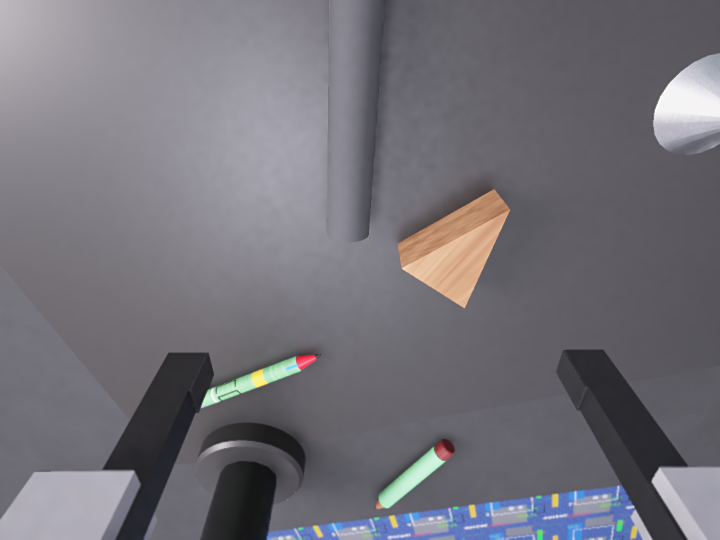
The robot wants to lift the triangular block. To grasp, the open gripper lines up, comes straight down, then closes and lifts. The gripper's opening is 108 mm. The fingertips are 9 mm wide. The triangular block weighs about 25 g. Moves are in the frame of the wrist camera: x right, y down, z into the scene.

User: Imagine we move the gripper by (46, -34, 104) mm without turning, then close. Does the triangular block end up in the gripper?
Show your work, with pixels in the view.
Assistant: Open fingertips: (358, 261) and (552, 259)
Their height above the table: 26 mm
Way in: clear.
The fingers overlap it by 4 mm from their tips.
Width at the pads: 46 mm
Once gripped, the pads press on it about 5° from head-on.
Weight: about 25 g
Center of mass: (452, 251), 7 mm horizontally from the middle of where it's gripped
The pads can hold that.
Answer: Yes
